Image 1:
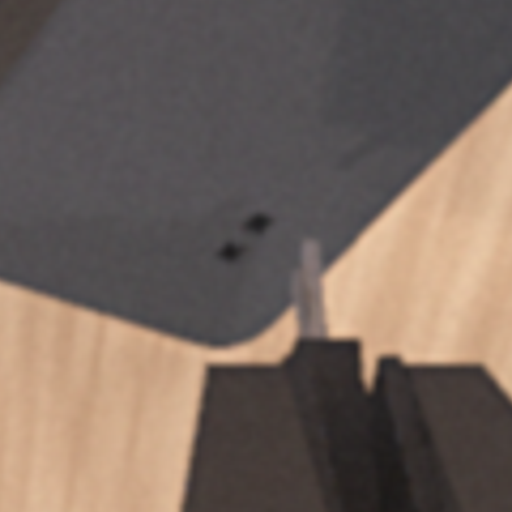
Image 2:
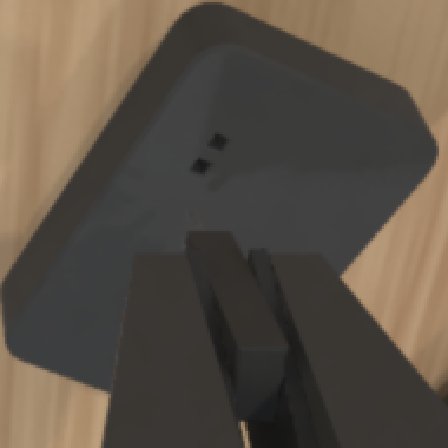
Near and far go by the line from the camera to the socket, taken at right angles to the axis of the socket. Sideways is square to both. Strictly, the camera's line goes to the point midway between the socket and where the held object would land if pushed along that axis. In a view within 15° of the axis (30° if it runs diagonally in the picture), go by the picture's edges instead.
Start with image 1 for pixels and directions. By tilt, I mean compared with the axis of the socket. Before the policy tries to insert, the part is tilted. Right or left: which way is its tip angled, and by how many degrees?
Right, 3 degrees
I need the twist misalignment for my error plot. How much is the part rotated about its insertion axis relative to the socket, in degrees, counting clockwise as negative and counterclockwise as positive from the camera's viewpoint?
25°
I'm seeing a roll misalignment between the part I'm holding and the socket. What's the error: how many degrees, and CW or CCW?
25° CCW
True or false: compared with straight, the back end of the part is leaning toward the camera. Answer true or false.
false
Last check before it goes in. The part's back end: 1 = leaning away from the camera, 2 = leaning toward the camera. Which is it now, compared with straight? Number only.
1
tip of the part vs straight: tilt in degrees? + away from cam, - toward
-10°
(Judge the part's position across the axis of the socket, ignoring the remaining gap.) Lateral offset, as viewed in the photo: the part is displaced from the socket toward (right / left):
Right
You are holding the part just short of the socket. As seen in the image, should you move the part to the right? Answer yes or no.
No
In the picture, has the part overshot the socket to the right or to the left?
It has overshot to the right.
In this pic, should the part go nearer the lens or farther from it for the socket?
Farther
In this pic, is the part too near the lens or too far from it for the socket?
Too near
